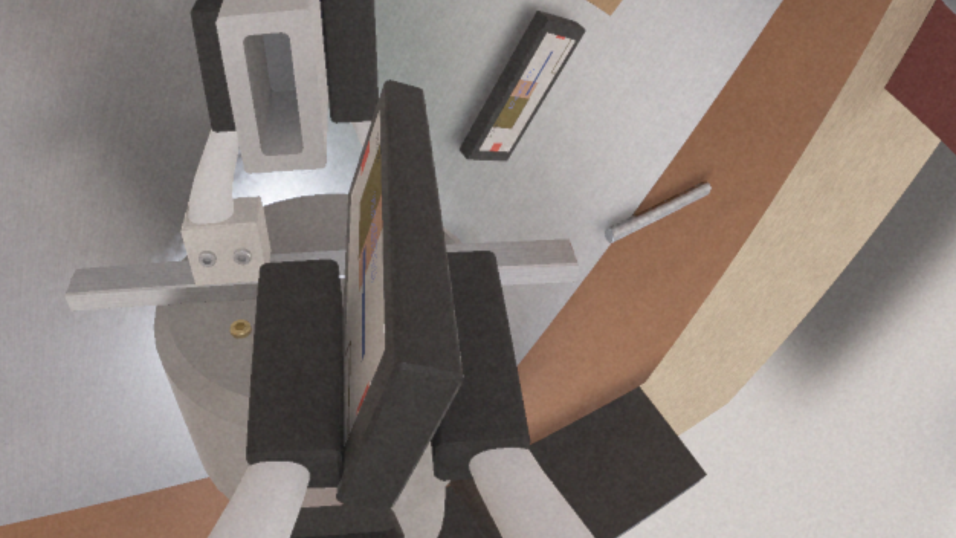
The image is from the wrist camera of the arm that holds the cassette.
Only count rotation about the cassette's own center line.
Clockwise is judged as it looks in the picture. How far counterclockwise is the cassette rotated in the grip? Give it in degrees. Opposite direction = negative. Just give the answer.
-19

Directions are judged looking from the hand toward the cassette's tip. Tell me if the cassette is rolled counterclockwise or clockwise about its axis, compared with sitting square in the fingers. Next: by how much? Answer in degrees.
clockwise, 19°

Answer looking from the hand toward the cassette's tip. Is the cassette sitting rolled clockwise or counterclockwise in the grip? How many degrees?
clockwise, 19°

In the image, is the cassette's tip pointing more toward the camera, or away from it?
away

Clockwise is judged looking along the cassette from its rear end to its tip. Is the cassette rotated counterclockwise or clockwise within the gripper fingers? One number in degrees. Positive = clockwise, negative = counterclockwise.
19
